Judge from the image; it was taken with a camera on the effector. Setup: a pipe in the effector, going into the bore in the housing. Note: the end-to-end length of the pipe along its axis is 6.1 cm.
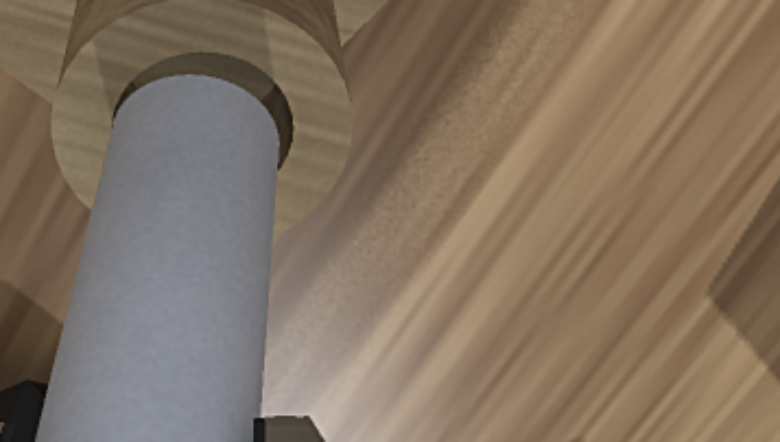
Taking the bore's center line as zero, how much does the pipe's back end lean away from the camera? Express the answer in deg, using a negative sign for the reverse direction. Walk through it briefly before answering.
Tip at [195, 141]
30 mm back along its center line: [159, 371]
If it were straight, that would be at [188, 342]
The difference has a component of 31.3 px further from the camera
At about 8.97 px/mm, that's 31.3 / 8.97 = 3.5 mm
Its back end leans asin(3.5 / 30) = 7° that way, so its tip points nearer to the camera
=> 7

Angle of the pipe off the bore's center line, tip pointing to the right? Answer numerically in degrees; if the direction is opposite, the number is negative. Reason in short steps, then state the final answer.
Tip at [195, 141]
30 mm back along its center line: [159, 371]
If it were straight, that would be at [188, 342]
The difference has a component of 28.0 px to the left
At about 11.64 px/mm, that's 28.0 / 11.64 = 2.4 mm
Its back end leans asin(2.4 / 30) = 5° that way, so its tip points to the right
=> 5

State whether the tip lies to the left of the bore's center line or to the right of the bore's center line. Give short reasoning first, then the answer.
Tip at [195, 141], bore at [202, 130]
Gap along the axis ≈ 2.8 mm
Pushed straight in, it lands at [195, 127]
Its miss has a component of 7.2 px to the left
Scale that way ≈ 9.15 px/mm
Offset = 7.2 / 9.15 = 0.8 mm
=> left

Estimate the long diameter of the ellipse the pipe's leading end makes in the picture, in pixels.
168 px

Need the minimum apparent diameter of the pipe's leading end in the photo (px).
128 px

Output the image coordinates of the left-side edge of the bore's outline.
[111, 129]

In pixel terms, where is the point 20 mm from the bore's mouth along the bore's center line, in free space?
[199, 249]

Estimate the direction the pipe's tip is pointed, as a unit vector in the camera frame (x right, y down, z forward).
[0.04, -0.51, 0.86]
